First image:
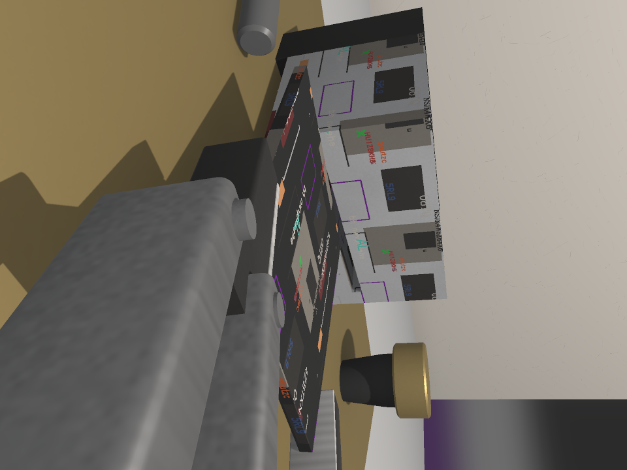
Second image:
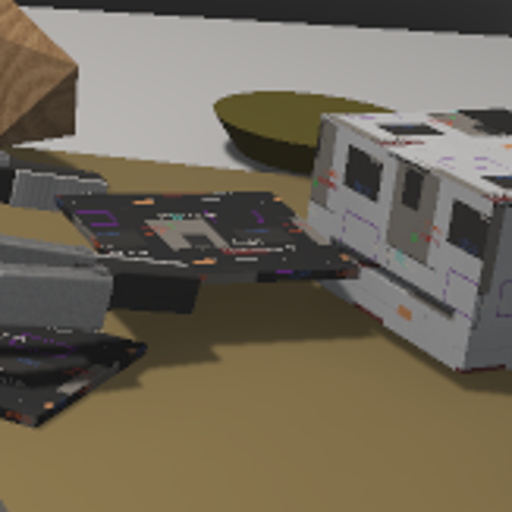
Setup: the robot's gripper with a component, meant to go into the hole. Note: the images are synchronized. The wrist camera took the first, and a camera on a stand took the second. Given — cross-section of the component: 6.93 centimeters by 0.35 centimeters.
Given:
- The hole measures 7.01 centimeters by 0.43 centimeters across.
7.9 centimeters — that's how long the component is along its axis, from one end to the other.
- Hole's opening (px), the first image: [340, 238]
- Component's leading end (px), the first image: [320, 167]
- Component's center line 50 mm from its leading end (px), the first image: [297, 275]
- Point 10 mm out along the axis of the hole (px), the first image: [339, 258]
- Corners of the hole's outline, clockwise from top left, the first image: [314, 171], [326, 169], [361, 291], [352, 292]
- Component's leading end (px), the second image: [313, 233]
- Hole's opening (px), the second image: [389, 276]
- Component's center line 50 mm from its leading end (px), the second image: [175, 236]
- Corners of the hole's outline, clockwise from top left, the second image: [330, 235], [455, 308], [452, 322], [329, 247]
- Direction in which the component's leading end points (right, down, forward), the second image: [0.91, -0.10, 0.41]
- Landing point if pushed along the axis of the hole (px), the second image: [323, 232]
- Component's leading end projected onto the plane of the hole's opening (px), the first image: [321, 159]

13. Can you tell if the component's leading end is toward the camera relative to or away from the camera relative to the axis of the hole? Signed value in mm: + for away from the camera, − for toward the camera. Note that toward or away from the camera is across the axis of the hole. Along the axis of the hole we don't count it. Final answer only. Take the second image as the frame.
+36.3

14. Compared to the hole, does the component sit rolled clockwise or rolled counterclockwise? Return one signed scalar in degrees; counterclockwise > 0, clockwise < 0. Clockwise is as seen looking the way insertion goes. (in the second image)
-3

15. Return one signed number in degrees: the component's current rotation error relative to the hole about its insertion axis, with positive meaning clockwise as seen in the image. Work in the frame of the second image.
3

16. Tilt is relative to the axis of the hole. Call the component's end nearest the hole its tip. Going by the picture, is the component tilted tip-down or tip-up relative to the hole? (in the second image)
tip-down

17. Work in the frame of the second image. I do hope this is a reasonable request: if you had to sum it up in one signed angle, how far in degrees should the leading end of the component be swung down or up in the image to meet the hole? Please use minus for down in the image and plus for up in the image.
+2°

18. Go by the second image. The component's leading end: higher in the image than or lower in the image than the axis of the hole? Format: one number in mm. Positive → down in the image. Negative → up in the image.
-15.7

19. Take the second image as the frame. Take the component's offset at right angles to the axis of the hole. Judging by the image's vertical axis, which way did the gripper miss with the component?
Up
